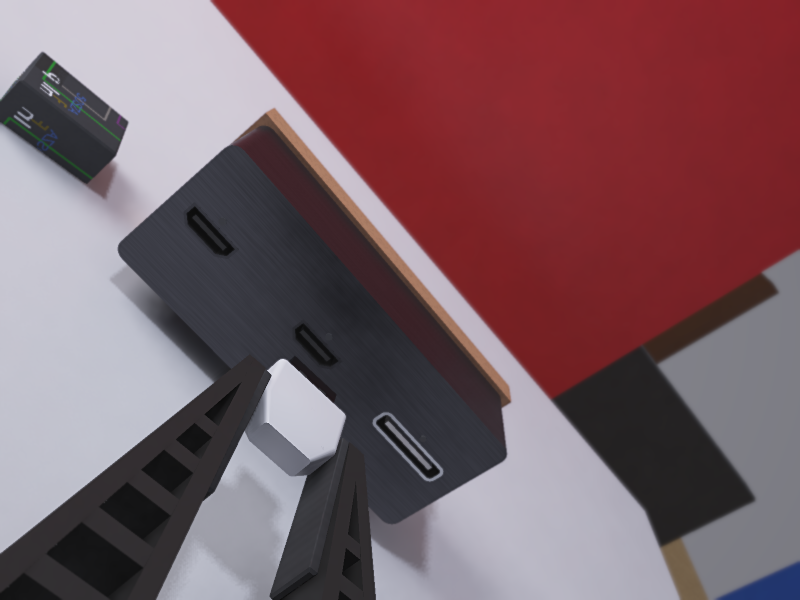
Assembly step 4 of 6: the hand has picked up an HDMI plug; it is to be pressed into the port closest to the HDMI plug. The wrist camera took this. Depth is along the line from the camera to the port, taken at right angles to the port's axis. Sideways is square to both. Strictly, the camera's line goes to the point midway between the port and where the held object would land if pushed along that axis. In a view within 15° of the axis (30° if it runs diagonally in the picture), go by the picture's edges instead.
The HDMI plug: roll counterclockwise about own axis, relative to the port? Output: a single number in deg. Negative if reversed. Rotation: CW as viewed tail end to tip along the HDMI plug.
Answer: +5
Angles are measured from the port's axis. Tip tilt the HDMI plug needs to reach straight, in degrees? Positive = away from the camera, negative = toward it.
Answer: -2°
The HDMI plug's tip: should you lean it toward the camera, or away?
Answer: toward
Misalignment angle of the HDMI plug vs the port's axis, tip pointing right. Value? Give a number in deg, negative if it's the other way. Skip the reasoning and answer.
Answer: +1
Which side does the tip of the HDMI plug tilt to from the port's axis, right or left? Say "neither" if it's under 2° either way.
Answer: neither
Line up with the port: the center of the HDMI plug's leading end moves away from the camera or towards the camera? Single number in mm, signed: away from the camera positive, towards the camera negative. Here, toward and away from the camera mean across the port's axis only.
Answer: +3.4
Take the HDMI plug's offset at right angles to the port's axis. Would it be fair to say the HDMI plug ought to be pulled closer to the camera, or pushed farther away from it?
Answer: pushed
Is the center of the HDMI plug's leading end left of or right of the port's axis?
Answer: right
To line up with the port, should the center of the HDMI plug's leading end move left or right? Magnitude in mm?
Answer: left, 2.0 mm
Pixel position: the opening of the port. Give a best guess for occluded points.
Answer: (314, 347)
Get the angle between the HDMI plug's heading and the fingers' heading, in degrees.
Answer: 2°
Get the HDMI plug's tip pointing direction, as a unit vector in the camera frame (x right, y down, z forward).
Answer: [0.09, -0.37, 0.93]
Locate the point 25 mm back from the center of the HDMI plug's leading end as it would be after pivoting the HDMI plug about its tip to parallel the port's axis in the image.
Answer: (286, 442)
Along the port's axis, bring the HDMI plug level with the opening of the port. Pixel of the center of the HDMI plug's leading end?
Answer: (325, 339)
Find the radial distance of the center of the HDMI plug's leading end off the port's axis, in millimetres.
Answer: 3.9 mm
